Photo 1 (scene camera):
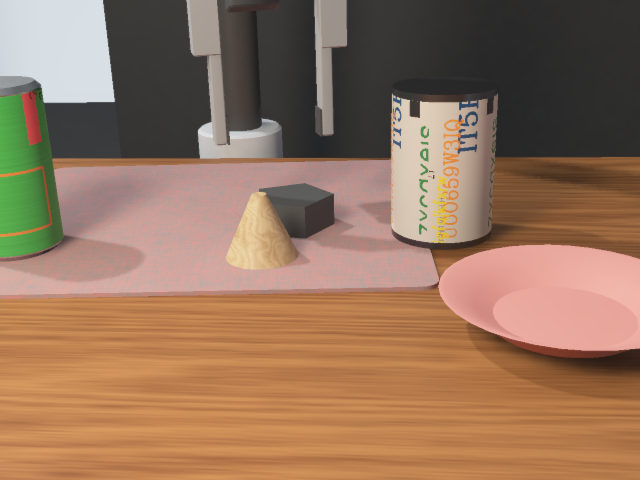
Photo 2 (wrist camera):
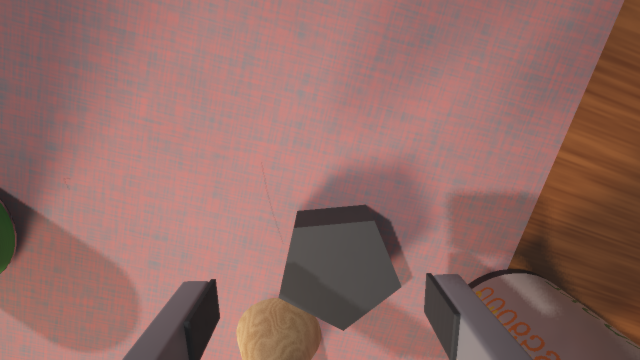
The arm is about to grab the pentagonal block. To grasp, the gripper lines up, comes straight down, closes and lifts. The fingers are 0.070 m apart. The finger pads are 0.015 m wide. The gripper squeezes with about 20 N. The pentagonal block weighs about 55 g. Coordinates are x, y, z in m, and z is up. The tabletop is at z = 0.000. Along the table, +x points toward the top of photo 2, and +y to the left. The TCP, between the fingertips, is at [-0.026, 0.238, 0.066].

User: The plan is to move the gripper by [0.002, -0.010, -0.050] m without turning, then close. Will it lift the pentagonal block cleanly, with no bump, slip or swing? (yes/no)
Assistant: yes

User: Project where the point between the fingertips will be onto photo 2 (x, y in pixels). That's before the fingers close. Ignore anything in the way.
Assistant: [339, 231]
